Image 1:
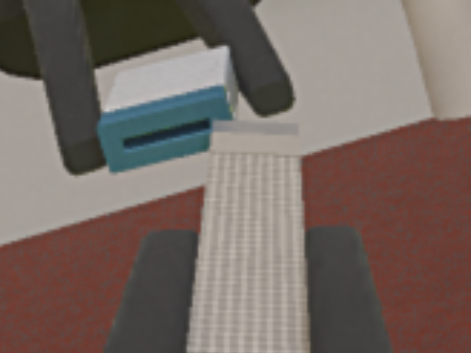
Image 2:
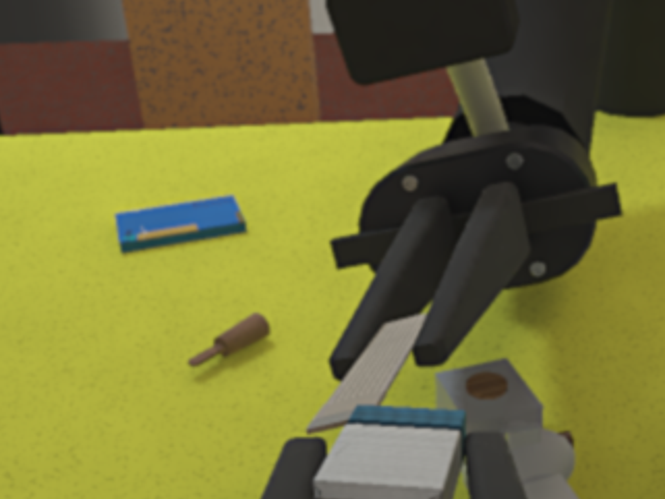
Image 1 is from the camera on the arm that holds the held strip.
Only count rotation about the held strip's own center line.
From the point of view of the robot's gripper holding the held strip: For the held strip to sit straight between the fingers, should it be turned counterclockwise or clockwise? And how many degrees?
counterclockwise, 4 degrees
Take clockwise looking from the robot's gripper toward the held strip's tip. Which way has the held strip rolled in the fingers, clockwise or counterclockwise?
clockwise
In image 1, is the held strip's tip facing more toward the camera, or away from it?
away
